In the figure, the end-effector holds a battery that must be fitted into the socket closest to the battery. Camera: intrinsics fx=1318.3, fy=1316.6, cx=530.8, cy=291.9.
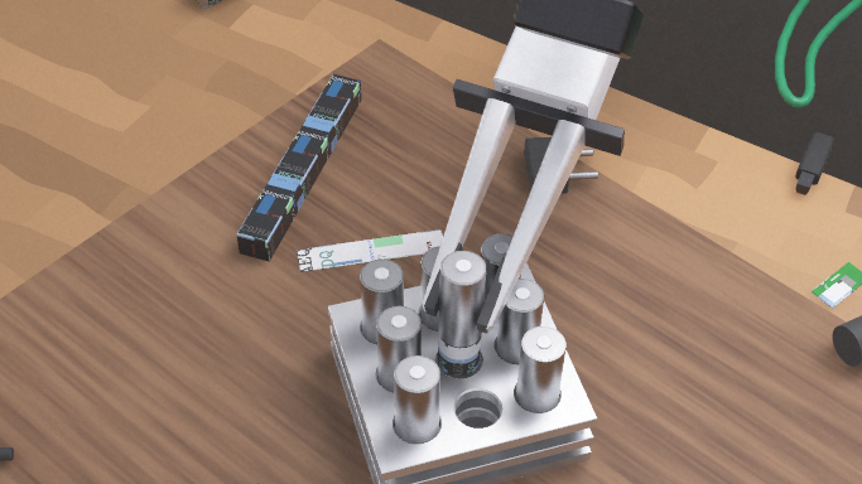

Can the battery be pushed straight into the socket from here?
Yes. It's lined up and straight, so slide it straight in.
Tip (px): (458, 359)
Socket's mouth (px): (459, 359)
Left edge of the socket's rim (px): (437, 358)
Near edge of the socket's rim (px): (458, 377)
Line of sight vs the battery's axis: 37°
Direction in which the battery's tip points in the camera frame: [-0.07, 0.64, 0.77]
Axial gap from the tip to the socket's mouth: 0.2 mm
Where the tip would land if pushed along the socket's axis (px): (458, 359)
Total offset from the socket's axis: 0.4 mm
